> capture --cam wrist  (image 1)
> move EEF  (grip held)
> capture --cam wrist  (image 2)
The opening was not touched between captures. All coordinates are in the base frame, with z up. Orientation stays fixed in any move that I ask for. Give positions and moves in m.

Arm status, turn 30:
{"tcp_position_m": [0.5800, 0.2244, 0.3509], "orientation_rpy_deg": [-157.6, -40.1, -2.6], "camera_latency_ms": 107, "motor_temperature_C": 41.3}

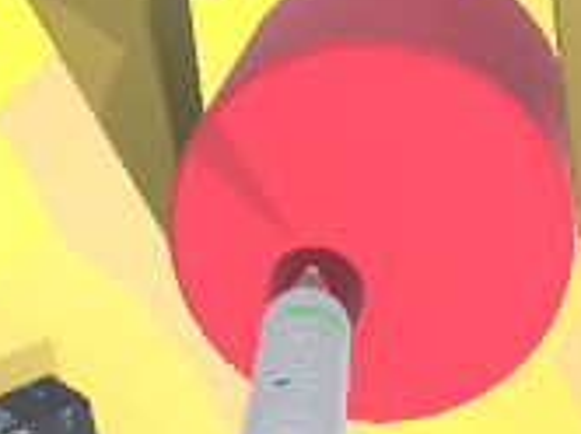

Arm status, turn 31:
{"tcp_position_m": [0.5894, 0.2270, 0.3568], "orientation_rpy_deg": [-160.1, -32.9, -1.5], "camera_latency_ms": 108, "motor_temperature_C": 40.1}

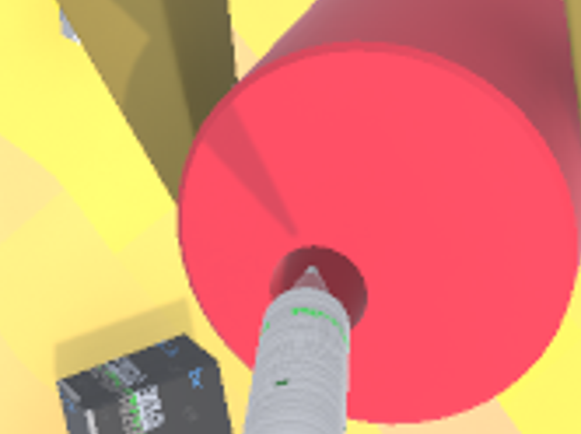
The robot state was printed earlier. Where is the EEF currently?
[0.5894, 0.2270, 0.3568]

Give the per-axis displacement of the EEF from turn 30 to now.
[0.0094, 0.0026, 0.0059]

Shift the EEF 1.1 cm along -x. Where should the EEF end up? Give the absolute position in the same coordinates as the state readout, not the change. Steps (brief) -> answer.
Now at [0.5894, 0.2270, 0.3568]
Move by [-0.0110, 0.0000, 0.0000]
x: 0.5894 - 0.0110 = 0.5784
y: 0.2270 + 0.0000 = 0.2270
z: 0.3568 + 0.0000 = 0.3568
Answer: [0.5784, 0.2270, 0.3568]

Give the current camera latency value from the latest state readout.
108 ms
